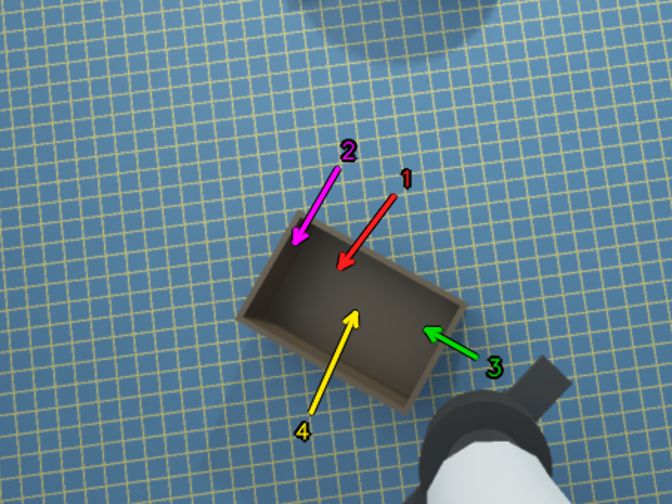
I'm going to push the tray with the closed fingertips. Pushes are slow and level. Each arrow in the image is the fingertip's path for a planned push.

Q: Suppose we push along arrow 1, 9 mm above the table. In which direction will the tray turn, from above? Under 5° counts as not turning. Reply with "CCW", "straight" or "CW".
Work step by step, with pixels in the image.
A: The push goes from (393, 196) to (340, 267).
In the image, it goes mostly down.
The center of mass is at (358, 310).
The push's line passes left of the center of mass.
Pushing down, left of the center of mass, turns it counterclockwise.
Answer: CCW
